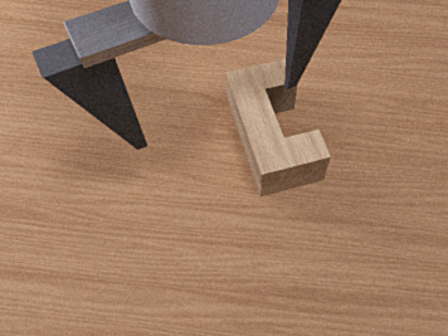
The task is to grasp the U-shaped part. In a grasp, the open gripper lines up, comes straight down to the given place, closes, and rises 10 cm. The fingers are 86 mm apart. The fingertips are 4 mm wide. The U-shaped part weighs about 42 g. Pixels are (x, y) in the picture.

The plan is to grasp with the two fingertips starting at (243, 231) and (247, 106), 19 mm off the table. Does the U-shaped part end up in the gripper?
No.
